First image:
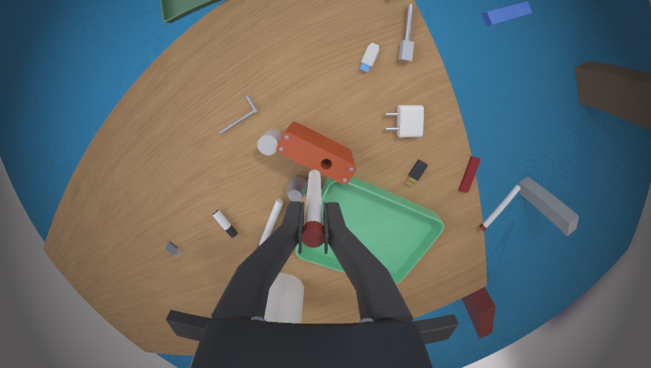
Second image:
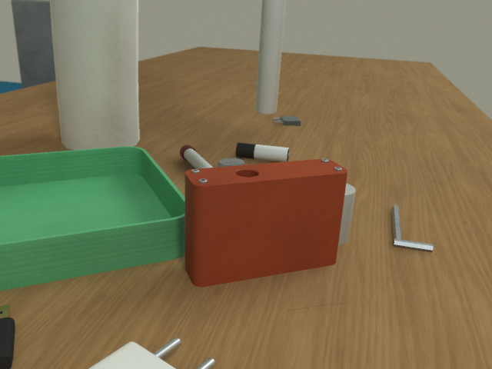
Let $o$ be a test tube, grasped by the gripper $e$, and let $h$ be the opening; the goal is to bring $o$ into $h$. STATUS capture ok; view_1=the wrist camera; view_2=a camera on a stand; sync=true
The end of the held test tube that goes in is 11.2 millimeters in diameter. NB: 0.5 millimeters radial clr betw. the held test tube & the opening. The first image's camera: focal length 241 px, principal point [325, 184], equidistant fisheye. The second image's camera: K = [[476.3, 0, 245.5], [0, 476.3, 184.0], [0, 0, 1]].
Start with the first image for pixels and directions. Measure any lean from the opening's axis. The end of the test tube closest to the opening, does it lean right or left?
It leans left.
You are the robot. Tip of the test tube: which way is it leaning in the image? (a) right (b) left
b
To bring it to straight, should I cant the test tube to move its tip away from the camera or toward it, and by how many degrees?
Tip toward the camera, 3.2°
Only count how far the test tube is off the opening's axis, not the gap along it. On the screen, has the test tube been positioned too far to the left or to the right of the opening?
It has been positioned too far to the left.
